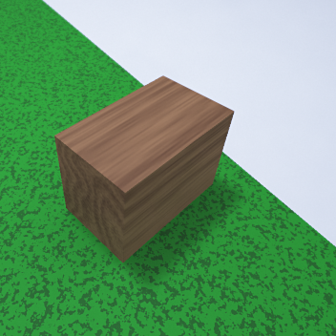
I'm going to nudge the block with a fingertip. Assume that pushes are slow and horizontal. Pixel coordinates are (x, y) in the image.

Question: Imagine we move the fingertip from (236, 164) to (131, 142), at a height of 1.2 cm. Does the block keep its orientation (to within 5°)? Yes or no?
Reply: No
